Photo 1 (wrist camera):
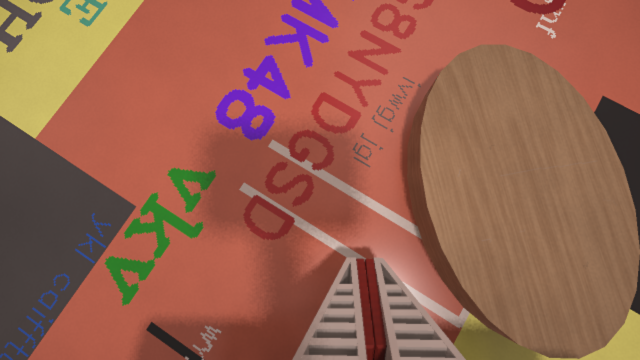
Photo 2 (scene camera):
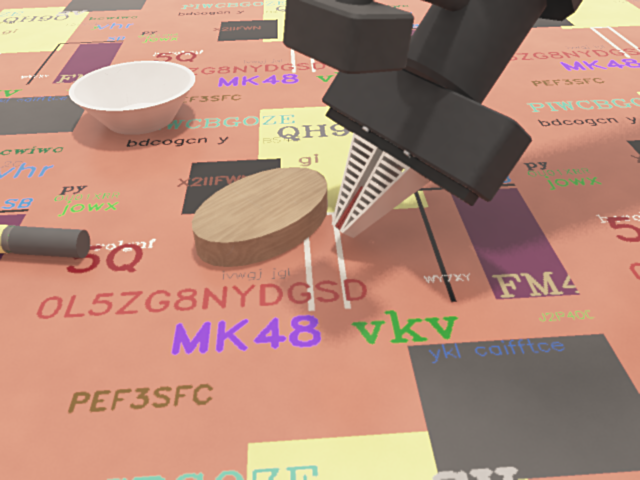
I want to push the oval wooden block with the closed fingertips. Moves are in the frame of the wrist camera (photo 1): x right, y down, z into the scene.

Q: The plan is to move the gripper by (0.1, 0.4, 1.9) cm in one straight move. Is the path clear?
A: No
